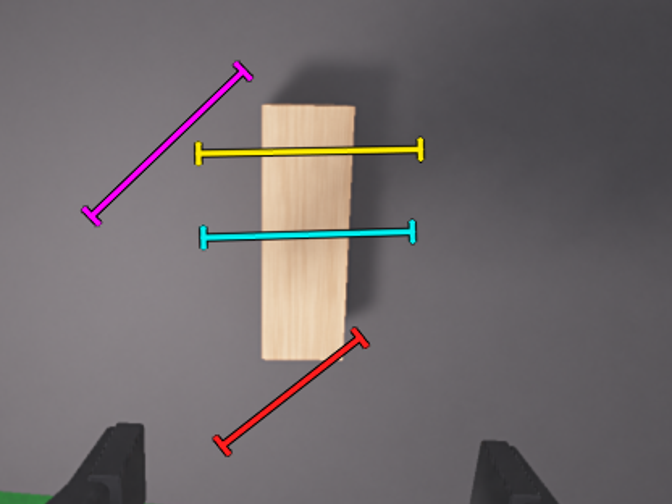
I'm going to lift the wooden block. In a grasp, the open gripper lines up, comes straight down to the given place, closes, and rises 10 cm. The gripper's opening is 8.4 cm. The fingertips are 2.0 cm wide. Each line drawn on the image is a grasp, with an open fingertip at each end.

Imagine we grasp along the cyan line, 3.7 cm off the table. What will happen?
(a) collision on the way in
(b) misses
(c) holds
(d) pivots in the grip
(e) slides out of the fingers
c
